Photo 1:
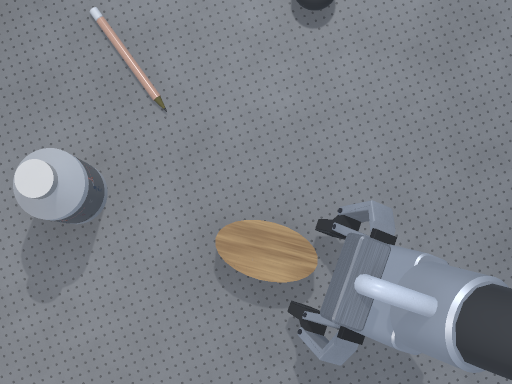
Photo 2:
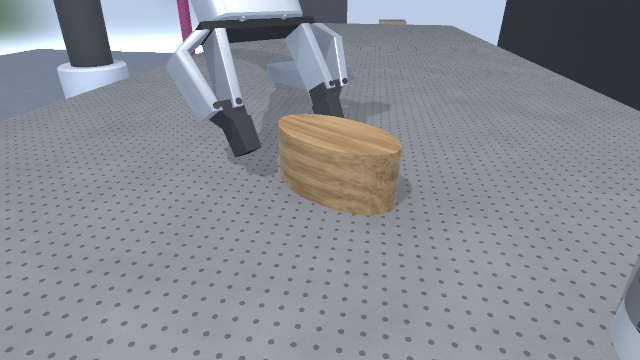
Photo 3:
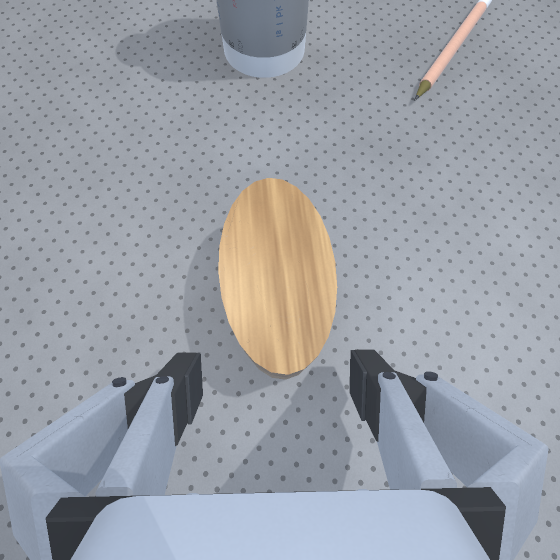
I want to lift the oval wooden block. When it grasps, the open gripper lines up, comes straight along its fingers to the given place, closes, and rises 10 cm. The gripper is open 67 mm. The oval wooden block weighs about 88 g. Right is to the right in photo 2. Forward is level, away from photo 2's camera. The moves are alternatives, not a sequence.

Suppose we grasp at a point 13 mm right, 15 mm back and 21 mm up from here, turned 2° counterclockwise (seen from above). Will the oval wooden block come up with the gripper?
No

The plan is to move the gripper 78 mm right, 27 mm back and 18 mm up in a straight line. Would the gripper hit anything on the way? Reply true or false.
true

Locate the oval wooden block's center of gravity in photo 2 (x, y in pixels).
(334, 159)

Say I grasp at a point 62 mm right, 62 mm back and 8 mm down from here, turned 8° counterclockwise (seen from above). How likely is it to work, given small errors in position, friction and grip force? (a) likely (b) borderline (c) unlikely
a

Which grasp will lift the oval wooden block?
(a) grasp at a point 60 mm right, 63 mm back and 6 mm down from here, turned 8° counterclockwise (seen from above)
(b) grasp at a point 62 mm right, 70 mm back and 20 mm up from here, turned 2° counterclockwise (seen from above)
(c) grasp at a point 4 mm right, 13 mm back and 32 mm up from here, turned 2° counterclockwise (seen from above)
(a)

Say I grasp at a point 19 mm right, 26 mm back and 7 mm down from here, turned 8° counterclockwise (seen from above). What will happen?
It's held firmly, and lifts cleanly.

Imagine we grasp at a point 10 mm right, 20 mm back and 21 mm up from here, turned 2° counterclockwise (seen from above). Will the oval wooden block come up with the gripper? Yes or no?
No

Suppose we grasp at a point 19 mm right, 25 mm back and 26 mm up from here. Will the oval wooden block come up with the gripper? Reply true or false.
false

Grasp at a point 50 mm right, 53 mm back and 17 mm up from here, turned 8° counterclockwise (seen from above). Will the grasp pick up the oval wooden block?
Yes.

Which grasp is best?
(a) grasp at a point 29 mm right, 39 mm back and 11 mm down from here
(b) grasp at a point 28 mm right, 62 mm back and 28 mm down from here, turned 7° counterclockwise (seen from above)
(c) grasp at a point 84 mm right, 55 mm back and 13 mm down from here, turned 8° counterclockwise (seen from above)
(a)

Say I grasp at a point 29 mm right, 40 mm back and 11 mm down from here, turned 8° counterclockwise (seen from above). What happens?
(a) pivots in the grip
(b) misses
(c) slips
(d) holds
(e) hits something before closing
d

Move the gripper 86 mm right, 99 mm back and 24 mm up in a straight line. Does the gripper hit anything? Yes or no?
No

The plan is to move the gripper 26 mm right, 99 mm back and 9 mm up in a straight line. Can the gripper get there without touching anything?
No

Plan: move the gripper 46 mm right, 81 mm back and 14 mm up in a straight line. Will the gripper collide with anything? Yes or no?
Yes
